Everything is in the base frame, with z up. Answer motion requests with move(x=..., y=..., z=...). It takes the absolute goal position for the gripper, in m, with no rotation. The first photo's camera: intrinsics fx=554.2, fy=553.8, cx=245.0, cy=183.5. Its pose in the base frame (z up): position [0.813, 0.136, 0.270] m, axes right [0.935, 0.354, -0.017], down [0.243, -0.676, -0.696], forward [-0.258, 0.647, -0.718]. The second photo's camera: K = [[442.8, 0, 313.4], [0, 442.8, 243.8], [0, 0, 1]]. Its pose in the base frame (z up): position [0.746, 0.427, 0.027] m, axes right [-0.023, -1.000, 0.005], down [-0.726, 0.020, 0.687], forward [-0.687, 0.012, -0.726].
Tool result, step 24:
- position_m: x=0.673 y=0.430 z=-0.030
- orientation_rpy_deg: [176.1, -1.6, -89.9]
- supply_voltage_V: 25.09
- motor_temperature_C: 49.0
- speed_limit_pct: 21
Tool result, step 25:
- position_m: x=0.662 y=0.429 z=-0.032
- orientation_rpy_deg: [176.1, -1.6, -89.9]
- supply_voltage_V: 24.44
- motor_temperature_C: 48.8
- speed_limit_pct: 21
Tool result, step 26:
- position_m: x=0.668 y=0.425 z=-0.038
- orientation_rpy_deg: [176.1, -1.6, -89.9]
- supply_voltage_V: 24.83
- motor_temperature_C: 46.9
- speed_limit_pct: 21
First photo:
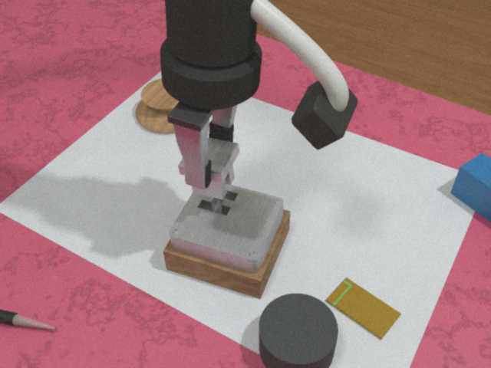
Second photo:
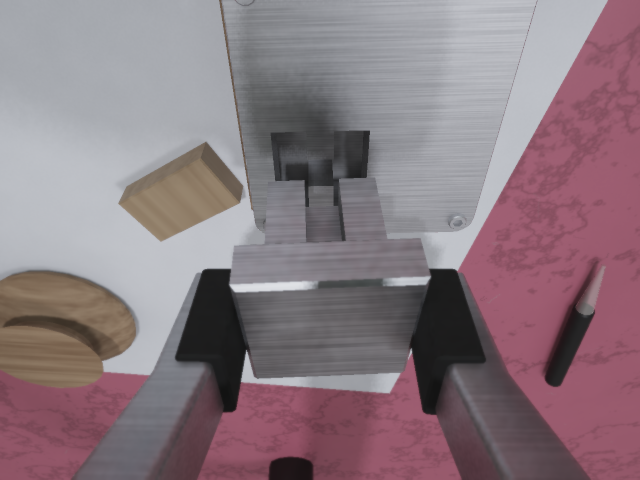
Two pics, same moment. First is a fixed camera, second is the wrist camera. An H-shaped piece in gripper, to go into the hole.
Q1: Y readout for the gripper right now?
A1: 0.425 m

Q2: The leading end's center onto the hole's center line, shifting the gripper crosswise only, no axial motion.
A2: move(x=0.670, y=0.425, z=-0.038)

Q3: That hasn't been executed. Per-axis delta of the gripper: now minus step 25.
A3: x=0.006 y=-0.004 z=-0.006

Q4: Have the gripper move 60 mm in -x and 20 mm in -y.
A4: move(x=0.608, y=0.405, z=-0.038)
